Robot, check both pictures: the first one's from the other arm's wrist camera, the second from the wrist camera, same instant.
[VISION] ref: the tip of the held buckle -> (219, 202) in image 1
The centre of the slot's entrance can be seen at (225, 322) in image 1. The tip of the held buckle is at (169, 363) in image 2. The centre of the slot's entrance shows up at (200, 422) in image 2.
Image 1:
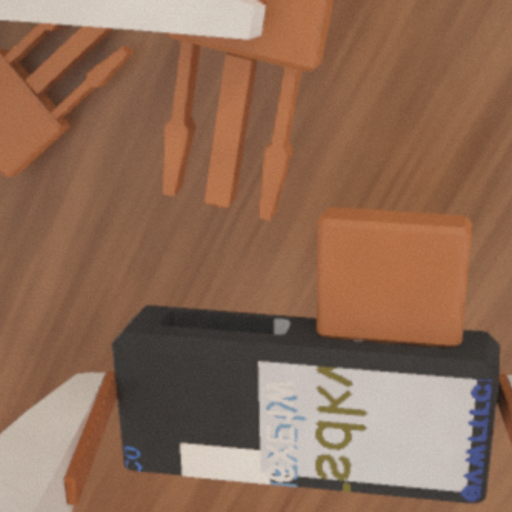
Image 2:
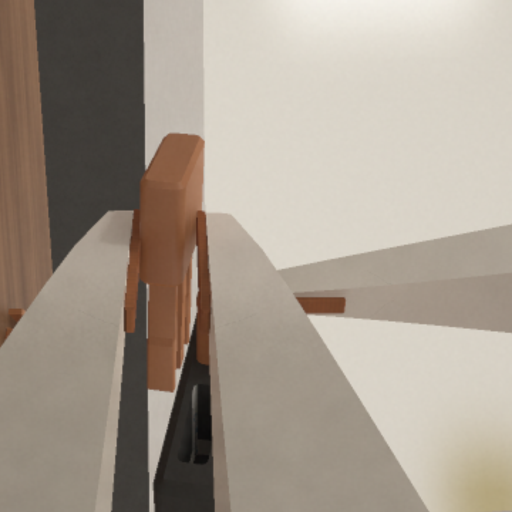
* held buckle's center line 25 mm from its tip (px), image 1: (241, 63)
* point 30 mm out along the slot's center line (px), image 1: (219, 162)
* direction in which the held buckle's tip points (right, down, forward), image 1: [-0.21, 0.84, 0.50]
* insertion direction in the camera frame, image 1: [-0.02, 0.88, 0.48]
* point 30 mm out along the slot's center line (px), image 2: (200, 330)
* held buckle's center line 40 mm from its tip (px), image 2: (173, 199)
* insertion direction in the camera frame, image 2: [0.01, 0.79, 0.61]
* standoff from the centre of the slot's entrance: 20.8 mm
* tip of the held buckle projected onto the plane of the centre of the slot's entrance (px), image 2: (171, 425)
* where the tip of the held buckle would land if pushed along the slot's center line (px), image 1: (224, 308)
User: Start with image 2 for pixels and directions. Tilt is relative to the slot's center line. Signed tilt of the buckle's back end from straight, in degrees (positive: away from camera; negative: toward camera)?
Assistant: +10.5°
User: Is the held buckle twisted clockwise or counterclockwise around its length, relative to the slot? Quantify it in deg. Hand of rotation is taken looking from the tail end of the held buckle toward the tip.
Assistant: counterclockwise, 0.6°
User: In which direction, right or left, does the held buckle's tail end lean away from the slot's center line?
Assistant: right
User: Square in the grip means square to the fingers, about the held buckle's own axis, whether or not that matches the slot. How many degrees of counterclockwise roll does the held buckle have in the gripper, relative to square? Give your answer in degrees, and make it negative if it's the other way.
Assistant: -10.2
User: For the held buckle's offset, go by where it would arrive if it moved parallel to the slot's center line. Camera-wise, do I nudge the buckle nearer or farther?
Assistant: farther
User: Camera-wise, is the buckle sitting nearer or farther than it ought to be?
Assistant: nearer
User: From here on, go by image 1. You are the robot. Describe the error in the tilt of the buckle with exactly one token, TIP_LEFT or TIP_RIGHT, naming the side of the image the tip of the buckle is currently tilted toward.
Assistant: TIP_LEFT
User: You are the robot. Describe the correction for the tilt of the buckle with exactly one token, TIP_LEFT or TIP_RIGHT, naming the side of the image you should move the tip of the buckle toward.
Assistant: TIP_RIGHT
